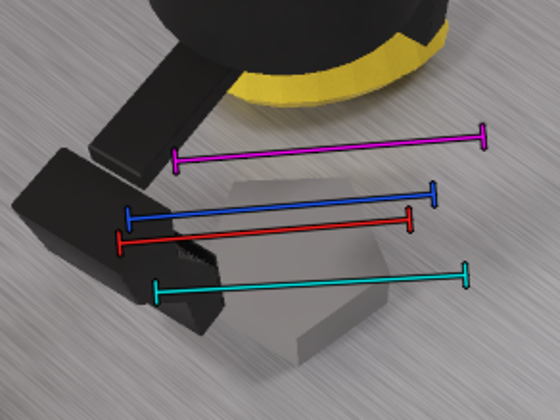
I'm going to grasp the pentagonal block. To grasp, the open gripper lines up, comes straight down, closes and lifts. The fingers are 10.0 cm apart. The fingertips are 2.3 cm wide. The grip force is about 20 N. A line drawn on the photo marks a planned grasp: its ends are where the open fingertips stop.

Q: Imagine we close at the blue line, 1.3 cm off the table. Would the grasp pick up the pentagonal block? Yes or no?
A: Yes
